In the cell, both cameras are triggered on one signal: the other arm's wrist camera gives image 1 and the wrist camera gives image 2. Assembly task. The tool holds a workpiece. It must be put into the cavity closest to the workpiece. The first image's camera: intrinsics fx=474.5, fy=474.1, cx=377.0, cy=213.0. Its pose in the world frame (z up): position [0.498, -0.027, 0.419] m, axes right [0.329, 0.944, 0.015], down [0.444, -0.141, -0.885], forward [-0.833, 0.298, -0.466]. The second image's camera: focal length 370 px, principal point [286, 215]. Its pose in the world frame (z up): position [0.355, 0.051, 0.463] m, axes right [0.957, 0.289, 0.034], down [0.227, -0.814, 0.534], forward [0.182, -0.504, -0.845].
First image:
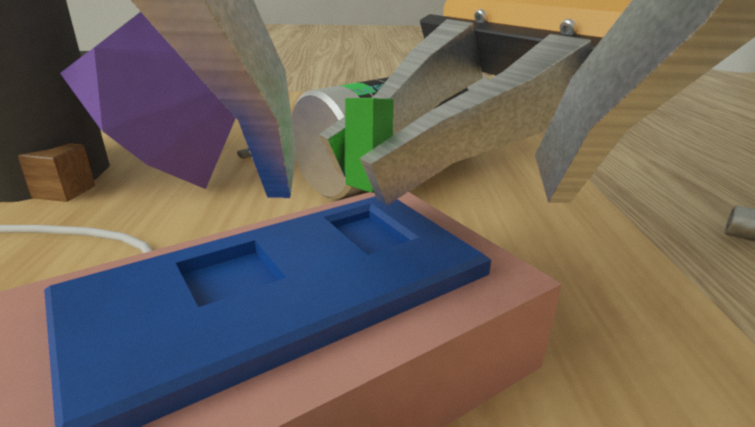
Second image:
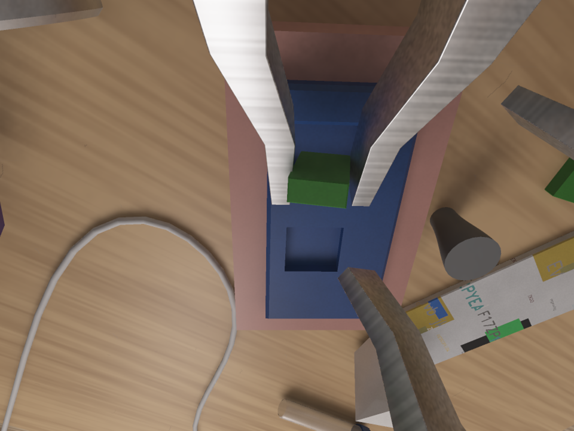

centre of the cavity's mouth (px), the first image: [369, 226]
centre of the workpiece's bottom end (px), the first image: [367, 188]
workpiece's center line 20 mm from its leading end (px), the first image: [368, 116]
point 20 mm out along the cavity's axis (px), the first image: [370, 163]
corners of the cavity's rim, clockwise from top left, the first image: [329, 217], [369, 206], [412, 236], [369, 250]
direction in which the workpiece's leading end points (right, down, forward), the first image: [-0.01, 0.97, 0.24]
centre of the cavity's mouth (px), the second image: [323, 147]
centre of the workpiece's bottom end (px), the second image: [324, 163]
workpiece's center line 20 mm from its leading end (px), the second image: [318, 186]
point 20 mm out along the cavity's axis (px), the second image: [331, 175]
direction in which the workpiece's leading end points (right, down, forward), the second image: [0.16, -0.41, 0.90]
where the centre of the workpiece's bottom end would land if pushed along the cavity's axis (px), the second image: [320, 147]
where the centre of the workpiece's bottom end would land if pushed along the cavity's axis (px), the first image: [367, 225]

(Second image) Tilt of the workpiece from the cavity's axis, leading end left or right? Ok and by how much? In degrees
right, 8°

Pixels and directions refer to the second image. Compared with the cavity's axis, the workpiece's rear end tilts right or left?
left

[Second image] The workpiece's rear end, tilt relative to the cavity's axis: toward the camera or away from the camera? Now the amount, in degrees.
toward, 11°

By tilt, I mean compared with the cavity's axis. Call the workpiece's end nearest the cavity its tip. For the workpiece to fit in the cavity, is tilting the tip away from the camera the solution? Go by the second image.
No
